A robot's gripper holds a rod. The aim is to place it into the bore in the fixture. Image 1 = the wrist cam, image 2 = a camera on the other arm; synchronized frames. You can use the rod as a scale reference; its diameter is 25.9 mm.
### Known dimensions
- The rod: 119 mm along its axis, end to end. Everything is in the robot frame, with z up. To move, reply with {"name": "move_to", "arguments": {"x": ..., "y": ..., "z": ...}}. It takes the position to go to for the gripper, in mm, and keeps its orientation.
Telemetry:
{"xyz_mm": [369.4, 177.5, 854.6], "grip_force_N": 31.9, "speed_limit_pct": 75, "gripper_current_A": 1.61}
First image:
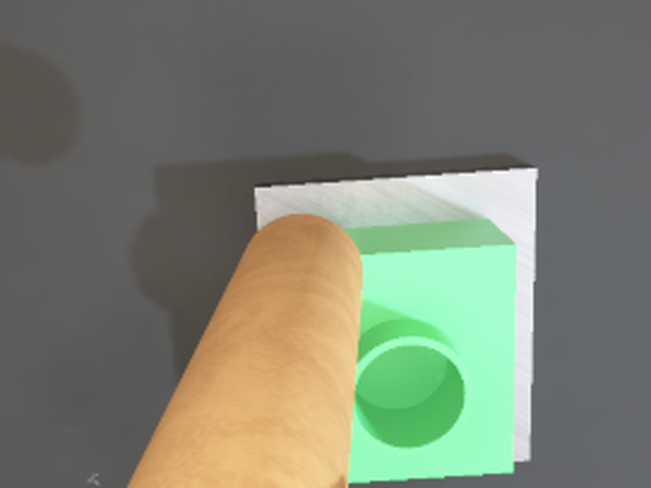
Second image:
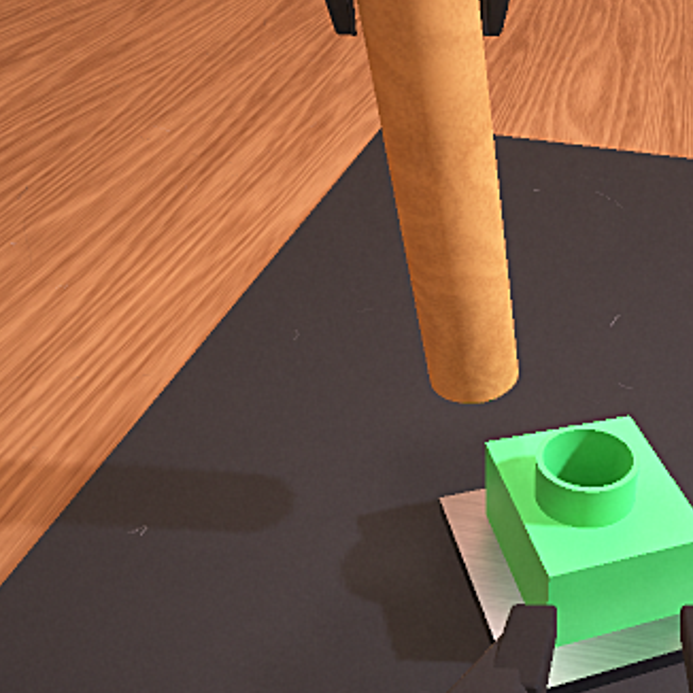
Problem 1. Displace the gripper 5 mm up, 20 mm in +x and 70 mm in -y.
{"name": "move_to", "arguments": {"x": 389.4, "y": 107.5, "z": 859.6}}
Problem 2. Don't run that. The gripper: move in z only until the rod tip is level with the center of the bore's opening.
{"name": "move_to", "arguments": {"x": 369.4, "y": 177.5, "z": 846.6}}
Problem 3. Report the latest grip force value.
31.9 N
